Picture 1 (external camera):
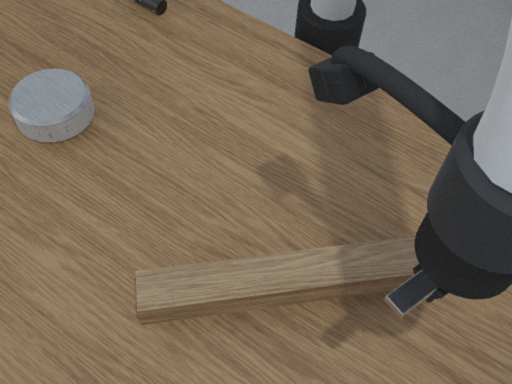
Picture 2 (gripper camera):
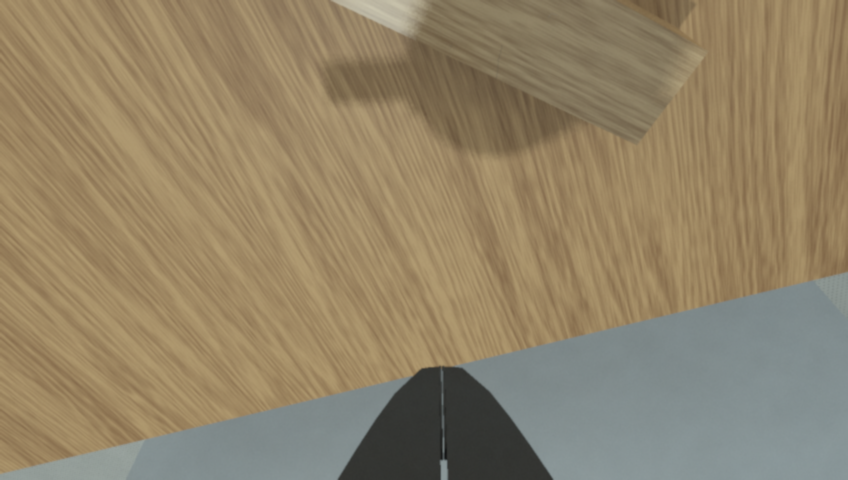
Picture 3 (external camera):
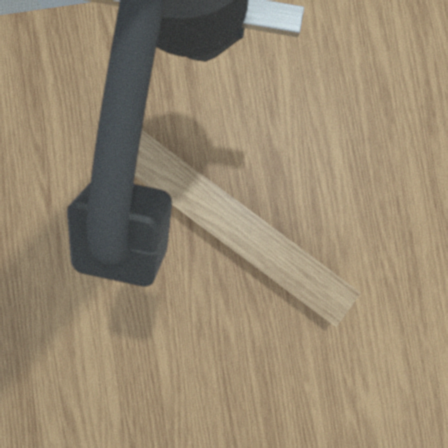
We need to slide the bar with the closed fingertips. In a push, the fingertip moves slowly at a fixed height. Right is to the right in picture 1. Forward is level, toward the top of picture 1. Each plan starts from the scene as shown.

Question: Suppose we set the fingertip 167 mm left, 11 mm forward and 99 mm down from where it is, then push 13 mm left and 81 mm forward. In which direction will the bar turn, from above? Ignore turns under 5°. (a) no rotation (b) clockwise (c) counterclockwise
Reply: b

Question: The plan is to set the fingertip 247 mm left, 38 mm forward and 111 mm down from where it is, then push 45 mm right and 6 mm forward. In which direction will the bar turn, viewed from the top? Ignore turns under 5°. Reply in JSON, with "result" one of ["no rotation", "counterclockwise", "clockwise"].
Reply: {"result": "no rotation"}

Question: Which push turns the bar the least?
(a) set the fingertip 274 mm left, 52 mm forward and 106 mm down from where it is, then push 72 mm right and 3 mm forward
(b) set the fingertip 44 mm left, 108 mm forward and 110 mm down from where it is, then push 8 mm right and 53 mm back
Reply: (a)

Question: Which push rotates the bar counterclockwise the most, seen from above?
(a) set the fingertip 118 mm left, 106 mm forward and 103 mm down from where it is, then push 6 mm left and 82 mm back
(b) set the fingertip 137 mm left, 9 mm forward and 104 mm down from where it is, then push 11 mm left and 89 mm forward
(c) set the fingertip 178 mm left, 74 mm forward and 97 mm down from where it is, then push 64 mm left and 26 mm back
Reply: (a)

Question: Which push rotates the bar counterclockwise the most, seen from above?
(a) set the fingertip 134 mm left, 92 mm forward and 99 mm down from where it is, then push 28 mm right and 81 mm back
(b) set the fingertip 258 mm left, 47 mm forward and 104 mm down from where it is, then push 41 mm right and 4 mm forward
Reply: (a)

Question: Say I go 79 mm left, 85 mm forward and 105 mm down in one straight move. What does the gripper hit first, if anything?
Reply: The bar
